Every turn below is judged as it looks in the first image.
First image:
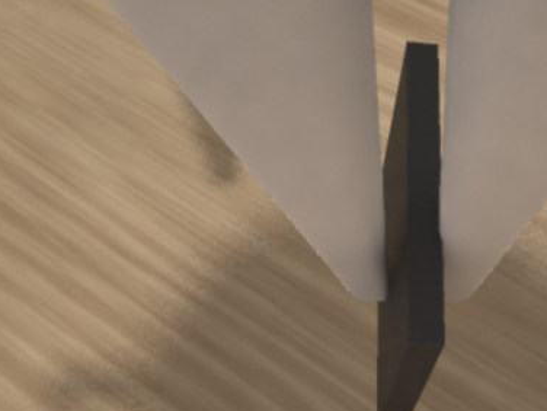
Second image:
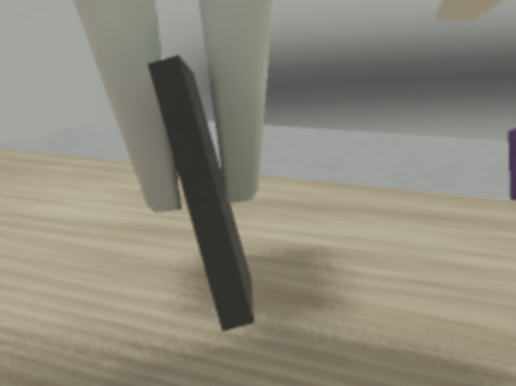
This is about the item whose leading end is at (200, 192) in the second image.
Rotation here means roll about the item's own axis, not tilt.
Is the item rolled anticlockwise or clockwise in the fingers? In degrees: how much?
8 deg clockwise
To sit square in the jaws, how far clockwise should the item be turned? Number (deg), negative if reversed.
-8
